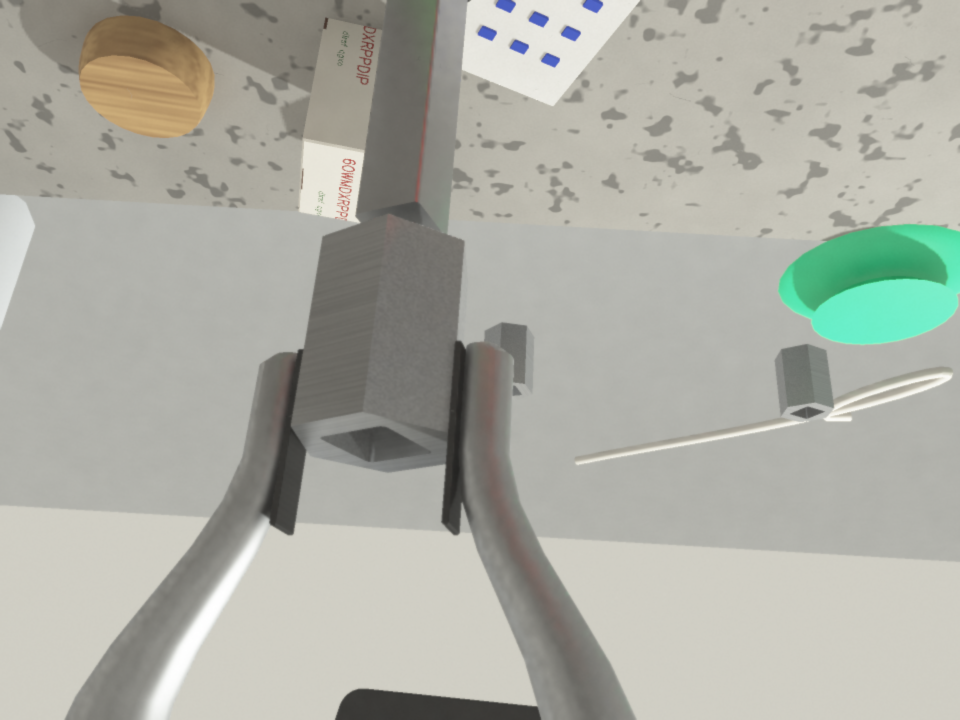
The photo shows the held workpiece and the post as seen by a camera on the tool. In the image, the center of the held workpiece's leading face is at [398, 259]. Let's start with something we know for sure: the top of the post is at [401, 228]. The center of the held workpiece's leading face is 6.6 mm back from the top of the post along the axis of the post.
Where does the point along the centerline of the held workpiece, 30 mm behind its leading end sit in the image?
[379, 418]
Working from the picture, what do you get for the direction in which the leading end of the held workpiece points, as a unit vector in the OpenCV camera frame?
[0.06, -0.90, 0.43]
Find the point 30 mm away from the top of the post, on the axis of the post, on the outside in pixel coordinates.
[384, 380]
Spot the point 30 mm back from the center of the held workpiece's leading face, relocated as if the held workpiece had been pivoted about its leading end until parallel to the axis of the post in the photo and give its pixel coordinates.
[379, 418]
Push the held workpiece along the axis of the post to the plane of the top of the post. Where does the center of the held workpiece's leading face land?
[401, 227]
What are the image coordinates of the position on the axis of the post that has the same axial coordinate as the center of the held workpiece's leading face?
[398, 259]
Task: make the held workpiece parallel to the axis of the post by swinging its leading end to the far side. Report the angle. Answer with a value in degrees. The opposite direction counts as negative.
0.1
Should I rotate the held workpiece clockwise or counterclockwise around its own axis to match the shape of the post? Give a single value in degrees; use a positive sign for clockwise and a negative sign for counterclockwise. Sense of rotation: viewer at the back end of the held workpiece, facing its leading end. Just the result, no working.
9.2
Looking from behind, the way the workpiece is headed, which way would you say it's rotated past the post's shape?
Counterclockwise.
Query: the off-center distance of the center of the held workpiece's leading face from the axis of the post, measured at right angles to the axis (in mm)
0.0 mm
